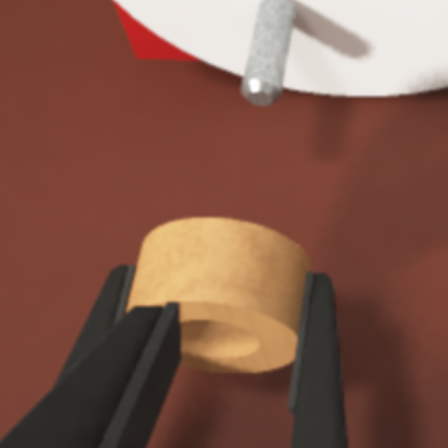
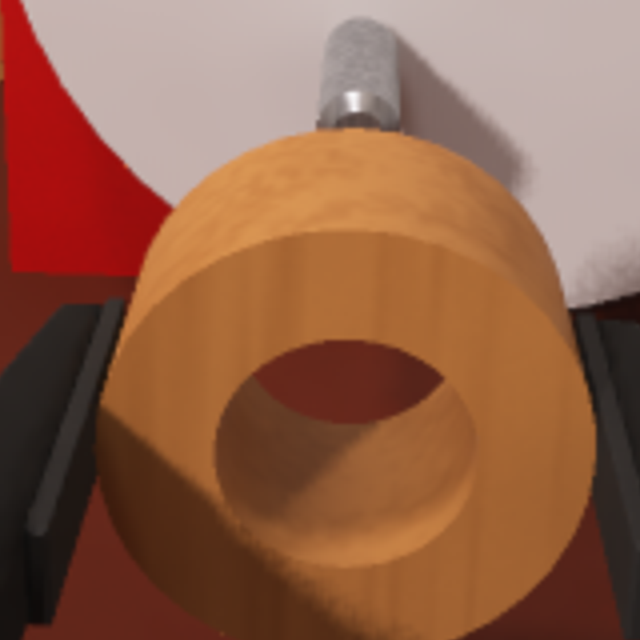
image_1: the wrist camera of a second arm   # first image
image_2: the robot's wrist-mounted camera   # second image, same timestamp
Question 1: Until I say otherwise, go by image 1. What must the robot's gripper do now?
It's lined up and straight, so slide it straight on.
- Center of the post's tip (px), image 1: [260, 98]
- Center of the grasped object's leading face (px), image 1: [228, 258]
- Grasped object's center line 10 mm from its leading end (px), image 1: [219, 307]
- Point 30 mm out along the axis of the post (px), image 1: [236, 221]
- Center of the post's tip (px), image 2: [358, 136]
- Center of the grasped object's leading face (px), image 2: [350, 326]
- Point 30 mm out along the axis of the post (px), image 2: [352, 282]
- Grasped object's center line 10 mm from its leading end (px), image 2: [348, 401]
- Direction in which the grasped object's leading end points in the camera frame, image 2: [-0.02, -0.30, 0.95]
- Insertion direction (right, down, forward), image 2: [-0.01, -0.30, 0.95]
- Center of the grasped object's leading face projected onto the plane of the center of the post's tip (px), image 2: [357, 128]
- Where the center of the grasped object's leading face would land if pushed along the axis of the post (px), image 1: [259, 95]
